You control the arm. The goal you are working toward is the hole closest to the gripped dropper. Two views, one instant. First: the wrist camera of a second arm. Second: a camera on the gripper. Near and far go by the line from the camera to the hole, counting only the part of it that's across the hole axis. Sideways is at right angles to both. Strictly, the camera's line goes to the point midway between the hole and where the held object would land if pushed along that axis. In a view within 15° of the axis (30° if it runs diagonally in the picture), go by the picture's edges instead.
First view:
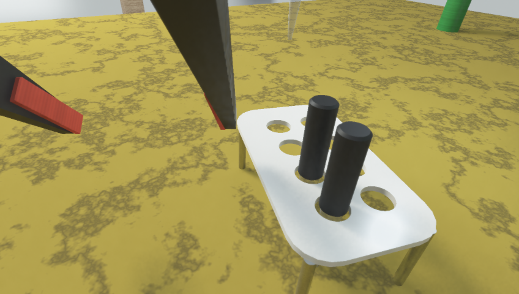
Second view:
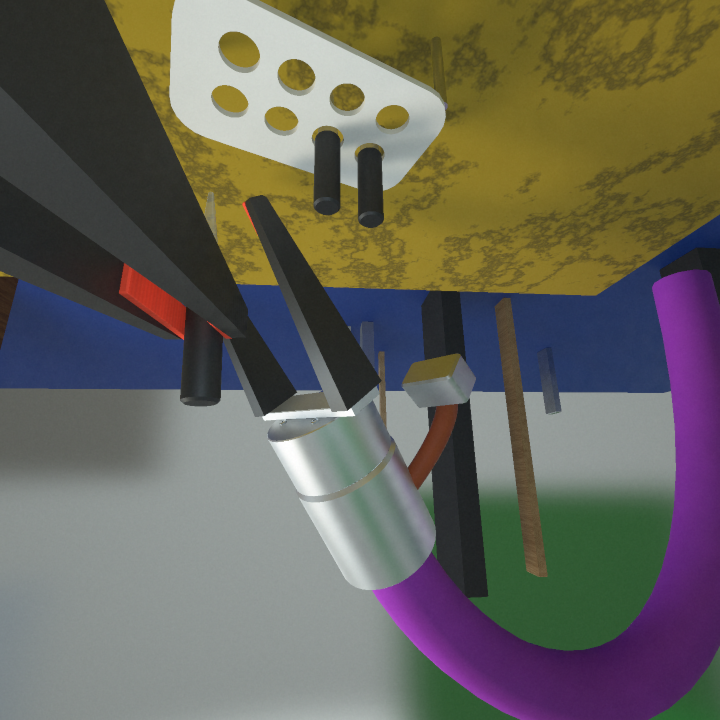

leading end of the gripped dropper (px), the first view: (289, 39)
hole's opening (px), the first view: (278, 126)
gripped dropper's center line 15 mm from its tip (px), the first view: (294, 6)
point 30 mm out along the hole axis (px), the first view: (283, 77)
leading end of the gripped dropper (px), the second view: (211, 193)
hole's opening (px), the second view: (230, 102)
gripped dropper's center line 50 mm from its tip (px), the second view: (204, 317)
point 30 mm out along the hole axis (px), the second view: (224, 160)
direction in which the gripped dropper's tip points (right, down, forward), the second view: [-0.07, -0.96, 0.29]
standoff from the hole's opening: 48.5 mm
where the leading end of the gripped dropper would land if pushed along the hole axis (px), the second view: (222, 93)
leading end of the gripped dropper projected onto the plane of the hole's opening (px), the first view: (280, 122)

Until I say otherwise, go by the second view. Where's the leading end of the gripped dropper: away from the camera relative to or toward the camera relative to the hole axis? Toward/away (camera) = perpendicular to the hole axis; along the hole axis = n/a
toward

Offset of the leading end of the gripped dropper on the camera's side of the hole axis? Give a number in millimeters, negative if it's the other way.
2.7

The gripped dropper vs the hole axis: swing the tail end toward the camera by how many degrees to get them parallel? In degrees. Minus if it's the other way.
-1

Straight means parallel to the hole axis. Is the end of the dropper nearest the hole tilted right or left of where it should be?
left

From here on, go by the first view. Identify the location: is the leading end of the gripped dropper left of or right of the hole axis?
right
